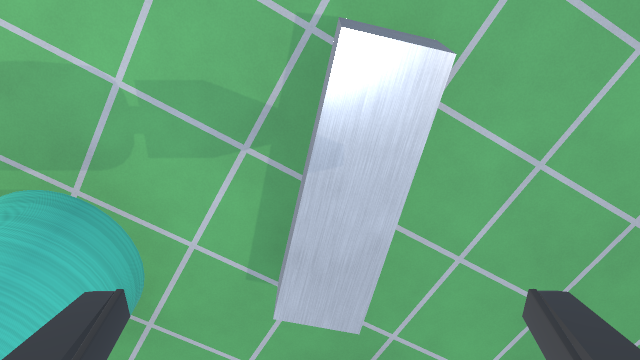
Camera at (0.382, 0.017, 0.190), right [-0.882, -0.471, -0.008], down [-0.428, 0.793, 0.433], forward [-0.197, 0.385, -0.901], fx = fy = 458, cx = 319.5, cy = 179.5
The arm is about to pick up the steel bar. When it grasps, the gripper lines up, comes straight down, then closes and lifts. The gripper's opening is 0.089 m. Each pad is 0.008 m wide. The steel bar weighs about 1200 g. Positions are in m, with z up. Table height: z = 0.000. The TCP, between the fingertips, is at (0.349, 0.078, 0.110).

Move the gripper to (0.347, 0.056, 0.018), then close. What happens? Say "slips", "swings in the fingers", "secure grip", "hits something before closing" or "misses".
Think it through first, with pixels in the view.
Open fingertips: (240, 105) and (470, 104)
Their height above the table: 0.018 m
Way in: clear.
The fingers overlap it by 0.012 m from their tips.
Width at the pads: 0.041 m
Once gripped, the pads press on it about 10° from head-on.
Weight: about 1200 g
Center of mass: (349, 188), 0.039 m horizontally from the middle of where it's gripped
That's more twist than the pads can resist.
Answer: swings in the fingers
